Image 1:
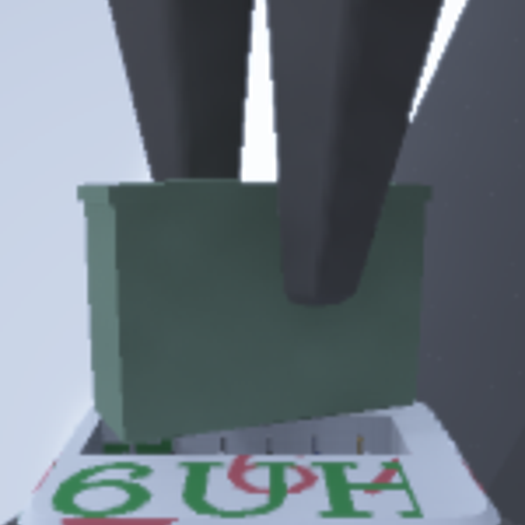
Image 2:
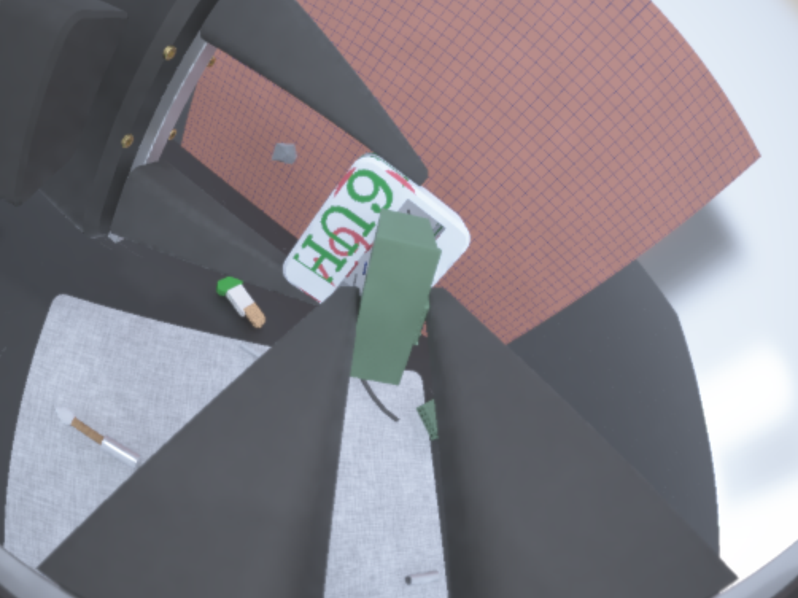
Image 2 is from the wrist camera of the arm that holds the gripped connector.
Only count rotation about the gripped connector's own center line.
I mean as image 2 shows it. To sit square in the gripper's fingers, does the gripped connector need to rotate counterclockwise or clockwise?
Counterclockwise
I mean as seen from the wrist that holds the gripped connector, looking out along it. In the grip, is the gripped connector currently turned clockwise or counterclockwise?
Clockwise
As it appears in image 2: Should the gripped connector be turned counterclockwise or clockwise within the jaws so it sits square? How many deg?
Counterclockwise, 12.6°
